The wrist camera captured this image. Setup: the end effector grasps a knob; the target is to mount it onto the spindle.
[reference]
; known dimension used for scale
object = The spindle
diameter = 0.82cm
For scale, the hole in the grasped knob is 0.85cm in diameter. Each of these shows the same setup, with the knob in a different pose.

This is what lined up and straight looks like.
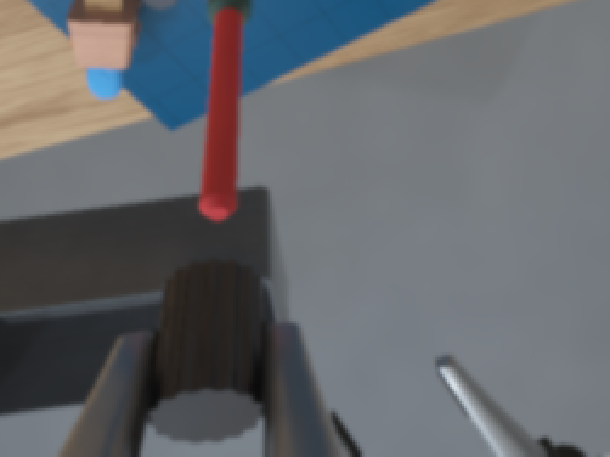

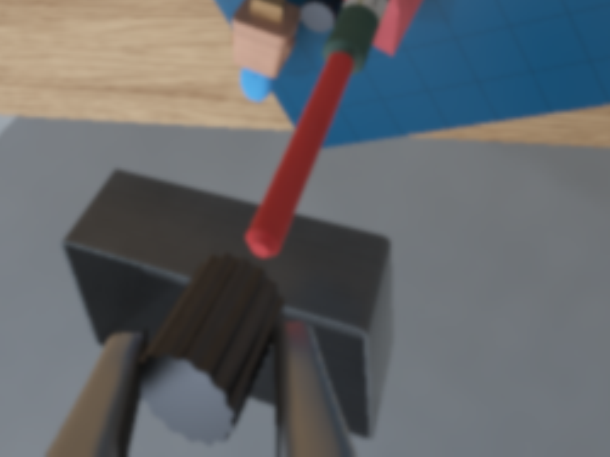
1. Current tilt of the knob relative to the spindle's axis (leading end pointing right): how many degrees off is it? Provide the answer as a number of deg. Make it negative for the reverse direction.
5

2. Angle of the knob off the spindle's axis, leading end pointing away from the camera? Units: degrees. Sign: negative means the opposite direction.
7
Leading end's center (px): [240, 293]
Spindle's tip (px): [259, 250]
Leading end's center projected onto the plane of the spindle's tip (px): [267, 231]

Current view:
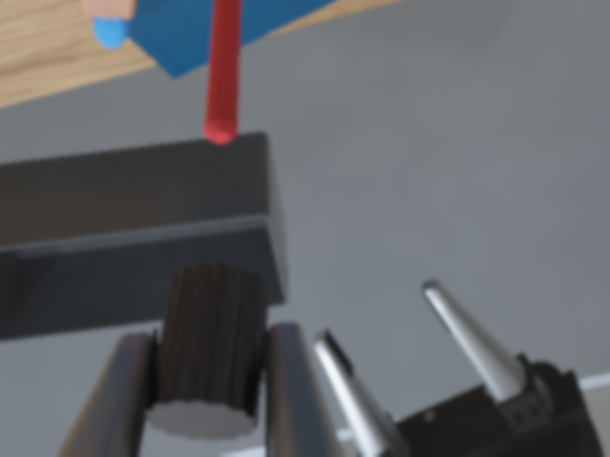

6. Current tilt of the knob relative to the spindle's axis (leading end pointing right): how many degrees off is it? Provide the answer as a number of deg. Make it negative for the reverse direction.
7

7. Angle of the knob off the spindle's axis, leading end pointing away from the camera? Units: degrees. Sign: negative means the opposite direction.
-3
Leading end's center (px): [220, 286]
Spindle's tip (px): [220, 137]
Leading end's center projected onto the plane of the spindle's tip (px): [227, 136]

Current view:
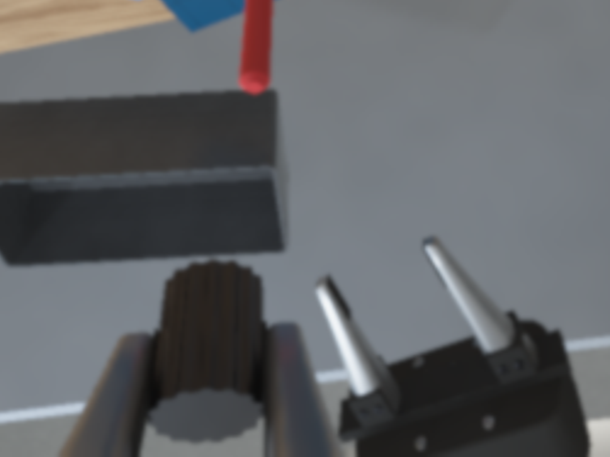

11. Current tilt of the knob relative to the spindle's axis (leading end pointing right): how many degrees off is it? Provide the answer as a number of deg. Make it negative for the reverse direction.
-2

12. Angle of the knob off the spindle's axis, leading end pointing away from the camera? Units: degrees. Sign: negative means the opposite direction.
7
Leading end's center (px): [213, 287]
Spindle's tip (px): [254, 87]
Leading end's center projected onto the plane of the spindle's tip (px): [232, 87]
